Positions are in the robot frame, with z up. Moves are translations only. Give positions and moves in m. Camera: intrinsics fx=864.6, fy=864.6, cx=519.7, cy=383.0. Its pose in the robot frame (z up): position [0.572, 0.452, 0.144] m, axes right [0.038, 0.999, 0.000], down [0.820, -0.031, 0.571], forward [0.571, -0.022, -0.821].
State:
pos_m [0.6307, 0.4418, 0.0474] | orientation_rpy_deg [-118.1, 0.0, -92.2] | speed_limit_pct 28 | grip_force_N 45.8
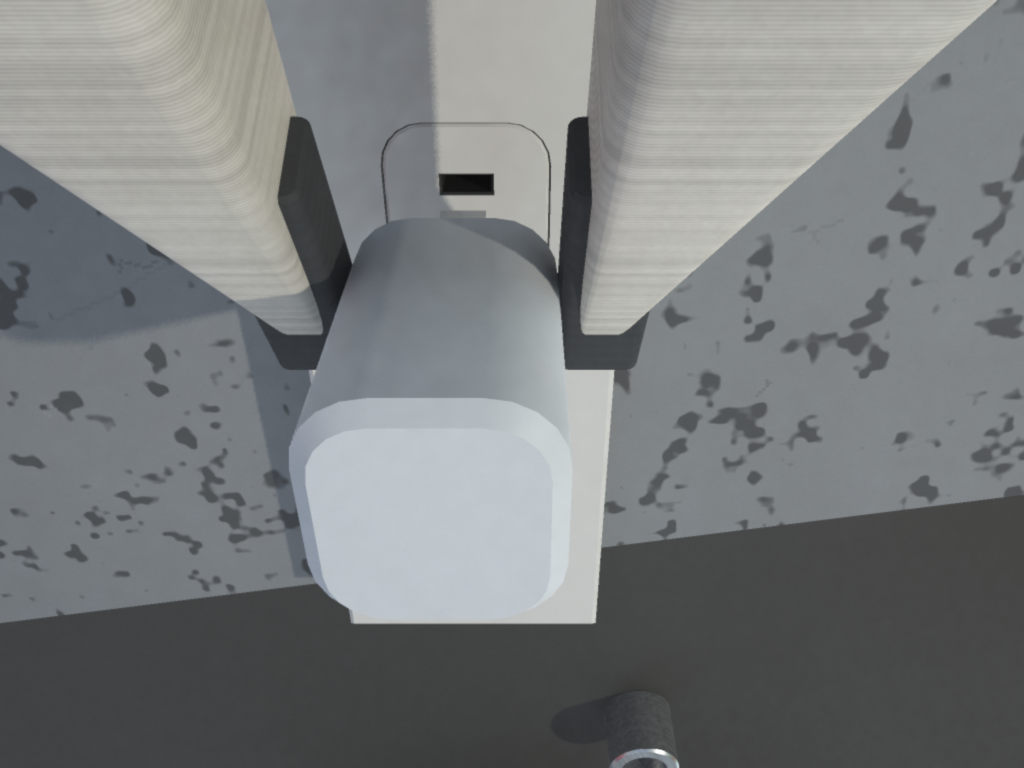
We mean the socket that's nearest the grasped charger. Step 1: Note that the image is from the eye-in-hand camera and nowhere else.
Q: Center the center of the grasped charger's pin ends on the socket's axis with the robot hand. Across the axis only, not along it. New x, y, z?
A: [0.6307, 0.4417, 0.0474]
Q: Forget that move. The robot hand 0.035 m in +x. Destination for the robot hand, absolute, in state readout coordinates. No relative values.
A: [0.6657, 0.4418, 0.0474]
